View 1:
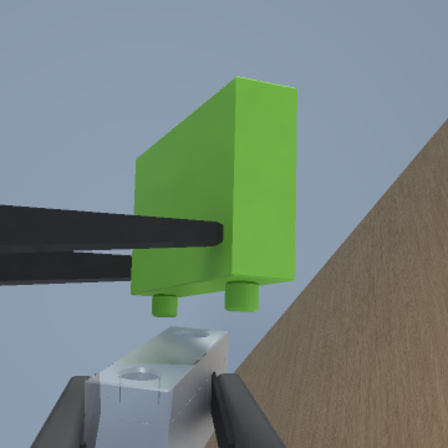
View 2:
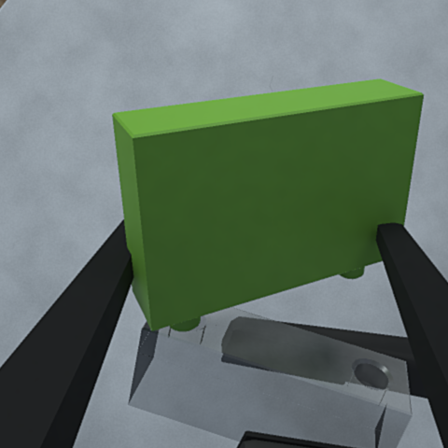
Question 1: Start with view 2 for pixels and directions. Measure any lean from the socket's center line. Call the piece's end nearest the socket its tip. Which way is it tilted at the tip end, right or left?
right
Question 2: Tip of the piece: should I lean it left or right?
Left.
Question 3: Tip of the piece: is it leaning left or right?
Right.
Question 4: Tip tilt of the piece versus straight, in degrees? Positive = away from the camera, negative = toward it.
+4°
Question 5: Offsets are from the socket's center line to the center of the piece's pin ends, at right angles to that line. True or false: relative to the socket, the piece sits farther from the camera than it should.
True
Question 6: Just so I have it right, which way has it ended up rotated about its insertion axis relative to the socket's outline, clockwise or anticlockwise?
Anticlockwise
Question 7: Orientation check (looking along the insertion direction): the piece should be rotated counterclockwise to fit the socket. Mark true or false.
False
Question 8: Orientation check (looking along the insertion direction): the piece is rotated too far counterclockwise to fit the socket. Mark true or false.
True
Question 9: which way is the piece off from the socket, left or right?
left
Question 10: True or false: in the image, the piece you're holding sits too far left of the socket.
True
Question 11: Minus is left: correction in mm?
4.9 mm
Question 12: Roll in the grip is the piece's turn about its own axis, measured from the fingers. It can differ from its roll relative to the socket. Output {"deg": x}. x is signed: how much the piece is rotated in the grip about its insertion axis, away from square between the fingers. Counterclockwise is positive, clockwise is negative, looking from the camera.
{"deg": 28}
